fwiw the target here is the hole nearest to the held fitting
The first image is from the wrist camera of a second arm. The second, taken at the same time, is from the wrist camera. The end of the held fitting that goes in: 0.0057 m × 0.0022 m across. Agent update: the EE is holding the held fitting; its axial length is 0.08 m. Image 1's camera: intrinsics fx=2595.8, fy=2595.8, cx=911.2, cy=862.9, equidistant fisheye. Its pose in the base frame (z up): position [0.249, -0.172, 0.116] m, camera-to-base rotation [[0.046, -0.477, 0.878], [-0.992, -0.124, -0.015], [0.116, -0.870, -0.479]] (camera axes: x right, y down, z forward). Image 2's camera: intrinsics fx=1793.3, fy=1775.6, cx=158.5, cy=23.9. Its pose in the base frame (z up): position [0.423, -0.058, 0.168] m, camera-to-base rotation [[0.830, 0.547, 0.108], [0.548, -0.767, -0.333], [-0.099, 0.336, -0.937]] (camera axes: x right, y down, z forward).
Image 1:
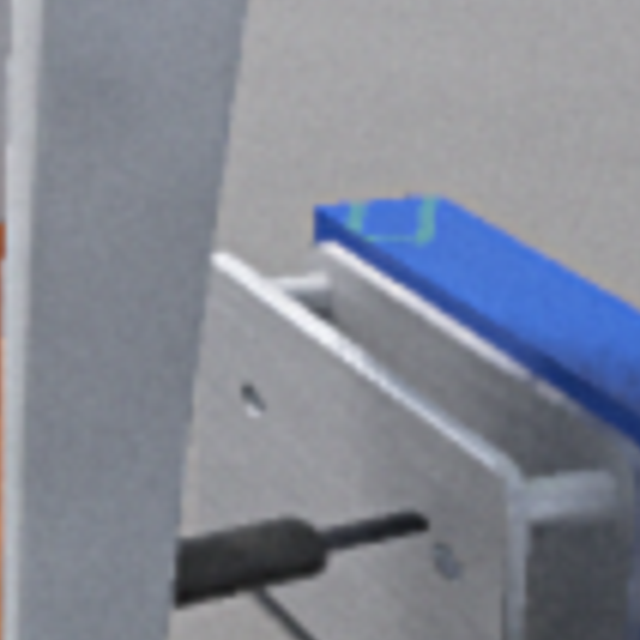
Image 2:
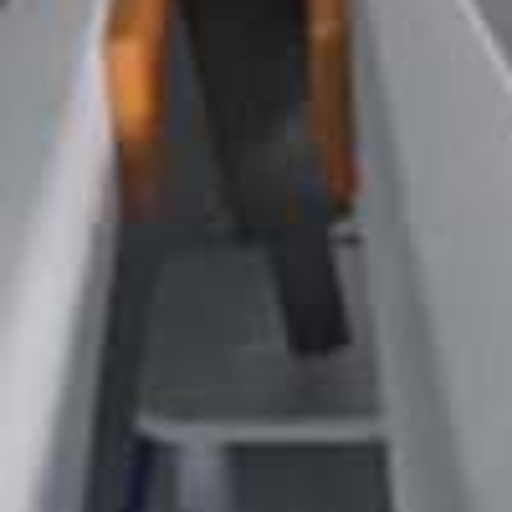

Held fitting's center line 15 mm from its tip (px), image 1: (275, 552)
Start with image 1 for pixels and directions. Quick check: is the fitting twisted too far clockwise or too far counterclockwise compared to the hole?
counterclockwise
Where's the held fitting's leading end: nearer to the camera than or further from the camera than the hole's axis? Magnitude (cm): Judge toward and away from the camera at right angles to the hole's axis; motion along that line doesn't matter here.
0.38 cm further
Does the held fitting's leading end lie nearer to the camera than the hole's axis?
No
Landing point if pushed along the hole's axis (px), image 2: (322, 358)
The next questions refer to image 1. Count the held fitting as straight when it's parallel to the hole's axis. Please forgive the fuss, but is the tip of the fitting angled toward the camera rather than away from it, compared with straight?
No
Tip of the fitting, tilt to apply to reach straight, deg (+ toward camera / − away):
7°
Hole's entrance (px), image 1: (447, 562)
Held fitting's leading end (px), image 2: (322, 349)
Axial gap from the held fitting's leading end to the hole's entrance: 0.10 cm
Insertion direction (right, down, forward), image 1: [0.81, -0.20, 0.55]
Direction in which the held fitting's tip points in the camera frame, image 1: [0.72, -0.25, 0.65]
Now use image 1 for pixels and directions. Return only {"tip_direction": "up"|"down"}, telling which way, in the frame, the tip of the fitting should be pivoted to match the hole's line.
{"tip_direction": "down"}
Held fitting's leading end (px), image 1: (414, 521)
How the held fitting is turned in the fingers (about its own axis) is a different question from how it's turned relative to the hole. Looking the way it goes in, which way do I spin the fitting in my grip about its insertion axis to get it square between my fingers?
Clockwise
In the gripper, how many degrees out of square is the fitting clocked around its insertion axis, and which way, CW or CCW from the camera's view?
11° CCW
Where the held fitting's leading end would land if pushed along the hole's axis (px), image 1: (424, 520)
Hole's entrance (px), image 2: (265, 347)
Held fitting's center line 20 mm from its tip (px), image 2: (278, 149)
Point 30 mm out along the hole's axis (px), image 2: (245, 42)
